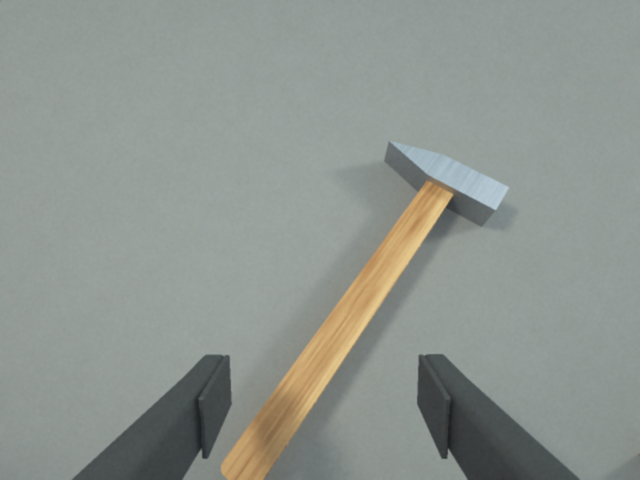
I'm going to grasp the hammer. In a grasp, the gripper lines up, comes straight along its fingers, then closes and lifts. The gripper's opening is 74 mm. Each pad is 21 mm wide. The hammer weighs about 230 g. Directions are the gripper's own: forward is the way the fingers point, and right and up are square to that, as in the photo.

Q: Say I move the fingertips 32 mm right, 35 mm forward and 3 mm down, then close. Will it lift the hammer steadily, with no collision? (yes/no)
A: no
